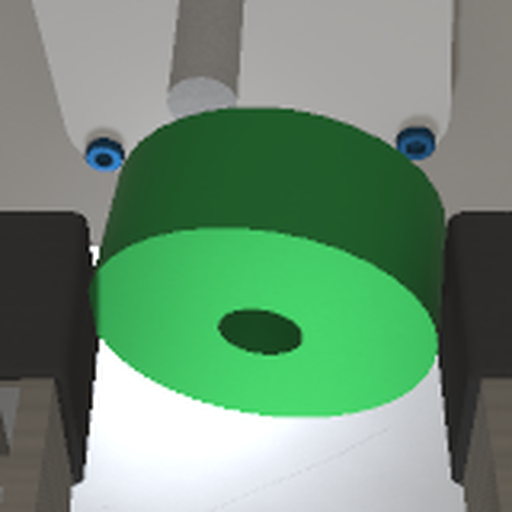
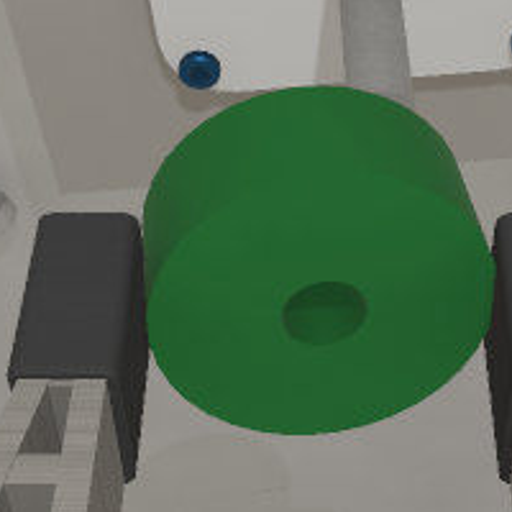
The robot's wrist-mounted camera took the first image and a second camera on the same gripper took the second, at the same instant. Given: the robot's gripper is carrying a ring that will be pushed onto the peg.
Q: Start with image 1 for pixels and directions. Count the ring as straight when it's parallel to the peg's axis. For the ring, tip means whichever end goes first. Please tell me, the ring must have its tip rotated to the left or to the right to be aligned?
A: To the left.
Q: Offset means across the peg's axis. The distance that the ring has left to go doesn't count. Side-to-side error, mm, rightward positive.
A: 9 mm
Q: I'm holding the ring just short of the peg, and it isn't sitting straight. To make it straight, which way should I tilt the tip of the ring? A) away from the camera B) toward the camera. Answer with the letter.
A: A
